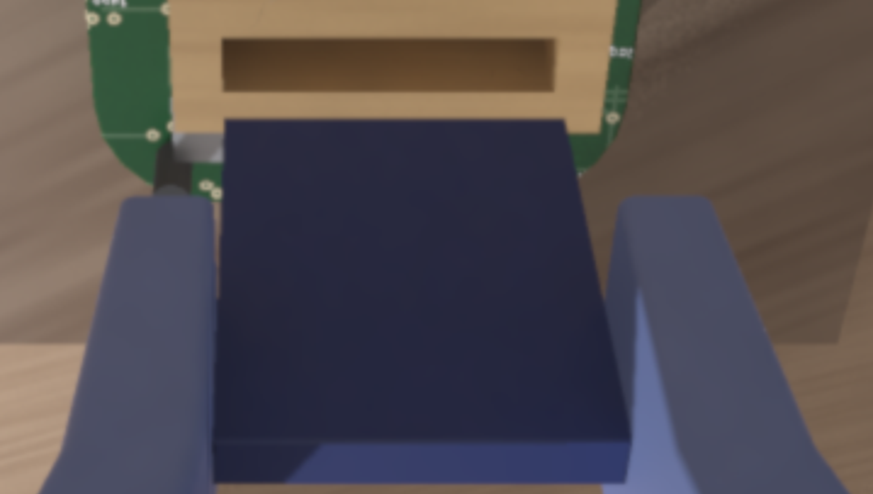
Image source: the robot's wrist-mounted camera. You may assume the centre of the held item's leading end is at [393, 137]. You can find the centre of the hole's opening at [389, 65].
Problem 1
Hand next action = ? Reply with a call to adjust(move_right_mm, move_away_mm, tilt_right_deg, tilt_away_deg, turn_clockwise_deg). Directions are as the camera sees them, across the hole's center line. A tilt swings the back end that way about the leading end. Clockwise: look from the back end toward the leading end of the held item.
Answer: adjust(0.2, -0.2, 0, 0, 0)

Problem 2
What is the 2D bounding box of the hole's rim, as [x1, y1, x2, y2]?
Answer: [220, 38, 560, 92]

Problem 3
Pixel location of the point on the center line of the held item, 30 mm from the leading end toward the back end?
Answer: [414, 386]

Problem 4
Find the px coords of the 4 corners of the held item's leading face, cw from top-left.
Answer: [223, 116], [564, 116], [559, 157], [224, 158]

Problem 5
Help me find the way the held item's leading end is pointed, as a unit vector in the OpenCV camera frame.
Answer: [0.00, -0.64, 0.77]

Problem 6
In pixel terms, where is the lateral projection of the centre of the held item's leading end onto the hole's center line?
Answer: [395, 135]

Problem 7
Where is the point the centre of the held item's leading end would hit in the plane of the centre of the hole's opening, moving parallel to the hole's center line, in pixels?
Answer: [387, 67]
